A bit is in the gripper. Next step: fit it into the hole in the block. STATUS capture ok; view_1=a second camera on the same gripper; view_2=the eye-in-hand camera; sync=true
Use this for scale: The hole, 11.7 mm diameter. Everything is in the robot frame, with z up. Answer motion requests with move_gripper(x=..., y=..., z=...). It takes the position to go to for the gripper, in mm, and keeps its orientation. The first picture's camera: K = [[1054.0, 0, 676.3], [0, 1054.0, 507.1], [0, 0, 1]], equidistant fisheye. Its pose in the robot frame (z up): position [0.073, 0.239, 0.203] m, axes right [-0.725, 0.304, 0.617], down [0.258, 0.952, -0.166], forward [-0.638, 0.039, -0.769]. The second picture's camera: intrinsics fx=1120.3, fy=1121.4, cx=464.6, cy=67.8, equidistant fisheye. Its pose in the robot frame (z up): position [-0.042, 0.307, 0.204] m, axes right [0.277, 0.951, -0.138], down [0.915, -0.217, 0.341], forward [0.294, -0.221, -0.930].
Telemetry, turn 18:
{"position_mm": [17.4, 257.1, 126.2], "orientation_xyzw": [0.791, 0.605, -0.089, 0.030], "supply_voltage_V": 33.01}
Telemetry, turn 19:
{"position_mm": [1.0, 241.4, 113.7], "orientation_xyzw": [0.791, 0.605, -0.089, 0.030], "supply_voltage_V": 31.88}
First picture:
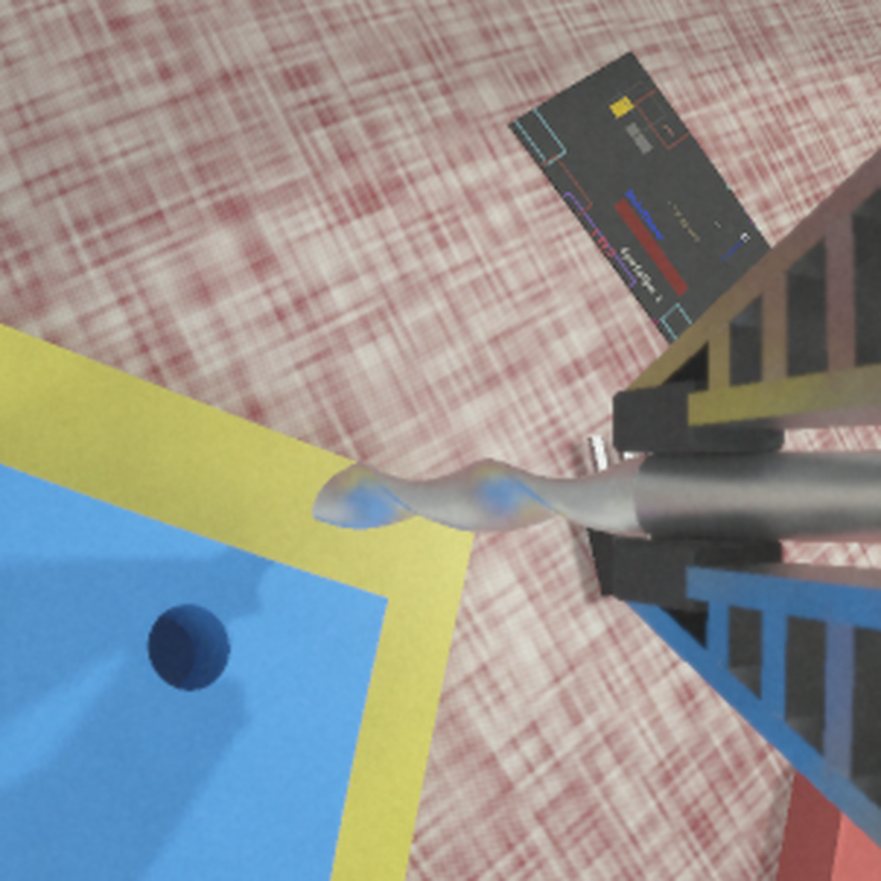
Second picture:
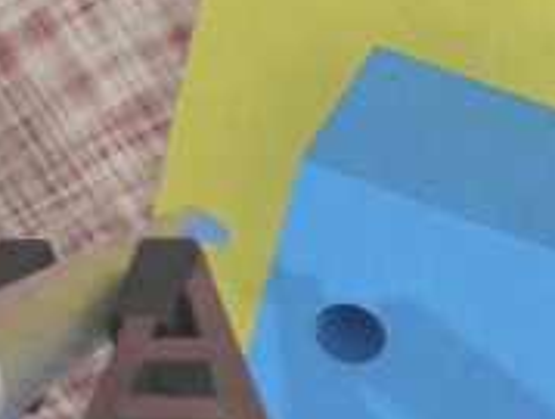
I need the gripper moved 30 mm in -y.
move_gripper(x=1.0, y=211.4, z=113.7)

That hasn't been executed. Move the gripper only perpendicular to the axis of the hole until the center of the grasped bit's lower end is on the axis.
move_gripper(x=26.1, y=255.1, z=113.7)
